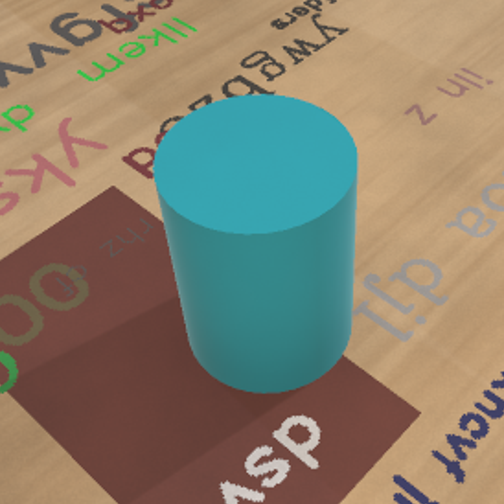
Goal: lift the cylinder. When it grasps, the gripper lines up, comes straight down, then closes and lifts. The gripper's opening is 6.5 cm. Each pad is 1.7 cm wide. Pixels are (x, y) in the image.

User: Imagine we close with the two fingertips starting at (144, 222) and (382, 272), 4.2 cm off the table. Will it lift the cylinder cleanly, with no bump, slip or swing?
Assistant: Yes.
